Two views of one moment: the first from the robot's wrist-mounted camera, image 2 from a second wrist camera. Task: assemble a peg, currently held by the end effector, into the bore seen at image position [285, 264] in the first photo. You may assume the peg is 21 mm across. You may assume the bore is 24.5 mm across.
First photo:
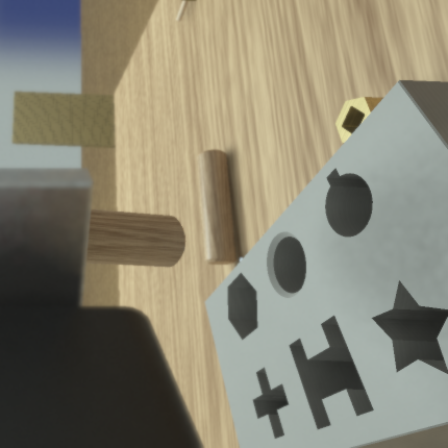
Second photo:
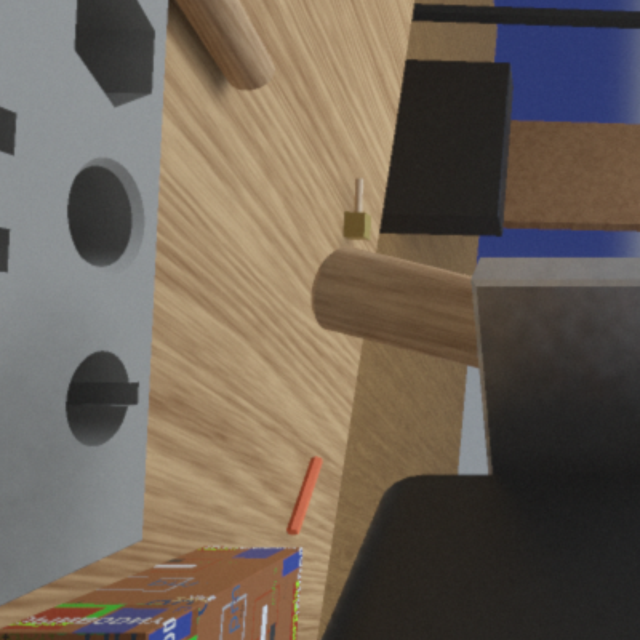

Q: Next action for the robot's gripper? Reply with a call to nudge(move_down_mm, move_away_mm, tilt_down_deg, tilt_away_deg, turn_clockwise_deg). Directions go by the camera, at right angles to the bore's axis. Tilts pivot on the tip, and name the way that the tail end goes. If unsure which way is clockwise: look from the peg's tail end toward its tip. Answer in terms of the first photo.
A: nudge(7.7, 13.7, 1, 14, 0)
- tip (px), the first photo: [172, 241]
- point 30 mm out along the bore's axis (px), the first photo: [216, 261]
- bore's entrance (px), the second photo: [109, 216]
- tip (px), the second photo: [330, 285]
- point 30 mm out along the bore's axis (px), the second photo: [234, 219]
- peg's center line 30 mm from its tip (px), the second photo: [446, 314]
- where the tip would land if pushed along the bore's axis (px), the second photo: [104, 281]
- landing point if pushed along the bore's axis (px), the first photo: [305, 246]

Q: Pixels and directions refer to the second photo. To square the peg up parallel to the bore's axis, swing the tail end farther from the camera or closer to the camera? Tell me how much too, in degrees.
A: farther, 8 degrees

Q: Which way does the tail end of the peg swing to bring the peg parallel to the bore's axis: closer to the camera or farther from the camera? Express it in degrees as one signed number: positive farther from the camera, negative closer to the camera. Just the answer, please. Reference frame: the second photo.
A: 8
